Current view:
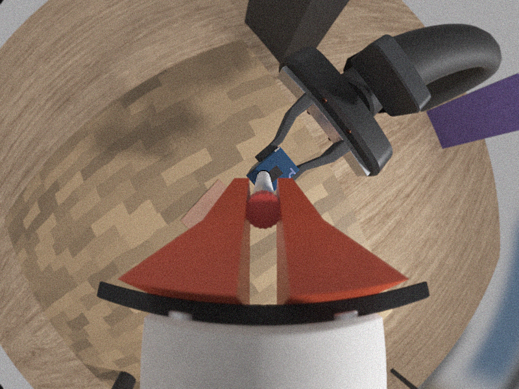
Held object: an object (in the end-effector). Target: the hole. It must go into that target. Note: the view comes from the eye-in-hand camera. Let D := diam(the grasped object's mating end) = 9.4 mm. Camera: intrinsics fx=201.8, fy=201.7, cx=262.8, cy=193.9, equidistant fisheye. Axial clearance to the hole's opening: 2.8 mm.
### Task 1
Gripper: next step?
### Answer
It's lined up and straight, so guide it straight in.
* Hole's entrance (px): (263, 176)
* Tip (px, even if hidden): (263, 177)
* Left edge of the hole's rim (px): (256, 176)
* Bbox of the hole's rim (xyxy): [256, 169, 270, 183]
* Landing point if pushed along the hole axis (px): (263, 176)
